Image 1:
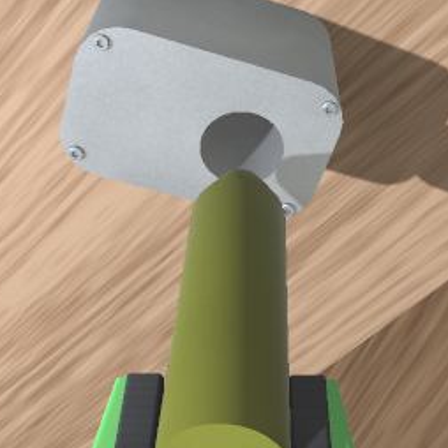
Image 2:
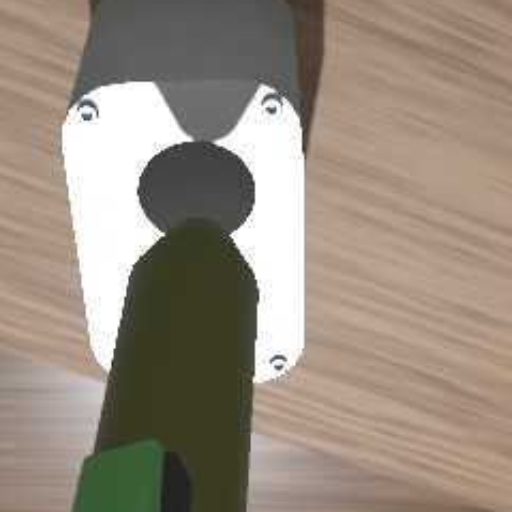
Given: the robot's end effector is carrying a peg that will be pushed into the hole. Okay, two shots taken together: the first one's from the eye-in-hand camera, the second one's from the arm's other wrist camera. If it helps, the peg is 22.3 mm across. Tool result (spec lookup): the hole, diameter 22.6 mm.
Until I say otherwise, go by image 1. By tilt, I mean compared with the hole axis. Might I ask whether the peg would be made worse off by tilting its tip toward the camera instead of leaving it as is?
No

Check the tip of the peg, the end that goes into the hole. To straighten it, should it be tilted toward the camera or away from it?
Toward the camera

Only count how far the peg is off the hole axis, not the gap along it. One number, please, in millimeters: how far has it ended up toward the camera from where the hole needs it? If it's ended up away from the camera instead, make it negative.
-1.1 mm
